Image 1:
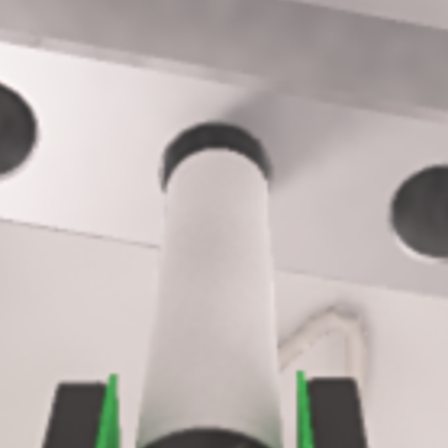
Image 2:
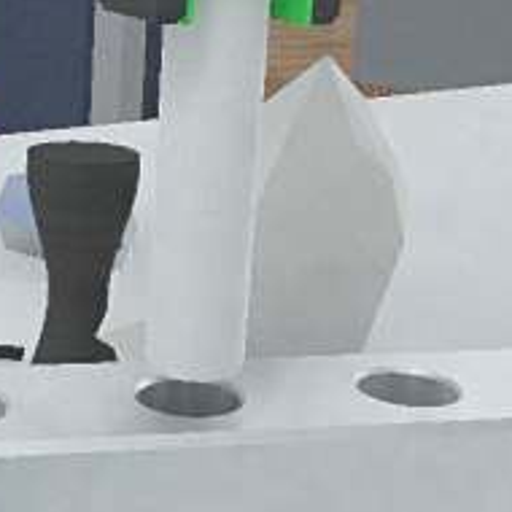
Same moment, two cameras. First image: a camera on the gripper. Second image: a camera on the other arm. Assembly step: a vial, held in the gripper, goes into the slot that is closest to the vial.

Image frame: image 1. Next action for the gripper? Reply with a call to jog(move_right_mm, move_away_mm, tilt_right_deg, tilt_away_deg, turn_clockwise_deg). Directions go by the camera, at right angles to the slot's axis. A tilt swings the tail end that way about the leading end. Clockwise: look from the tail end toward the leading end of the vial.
jog(-0.3, -0.3, 0, 0, 0)
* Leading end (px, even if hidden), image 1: (217, 191)
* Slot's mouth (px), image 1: (215, 173)
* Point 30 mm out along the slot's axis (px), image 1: (210, 325)
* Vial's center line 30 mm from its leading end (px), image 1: (212, 354)
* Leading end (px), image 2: (194, 365)
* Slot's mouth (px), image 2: (189, 394)
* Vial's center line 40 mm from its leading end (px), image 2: (215, 33)
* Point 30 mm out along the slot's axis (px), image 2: (204, 152)
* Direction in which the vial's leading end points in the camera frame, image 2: [-0.05, 0.97, 0.23]
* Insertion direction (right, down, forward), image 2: [-0.05, 0.97, 0.22]
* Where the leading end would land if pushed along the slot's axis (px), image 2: (192, 395)
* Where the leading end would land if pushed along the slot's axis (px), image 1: (218, 175)

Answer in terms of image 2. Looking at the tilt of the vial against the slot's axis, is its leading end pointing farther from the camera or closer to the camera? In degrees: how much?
0°
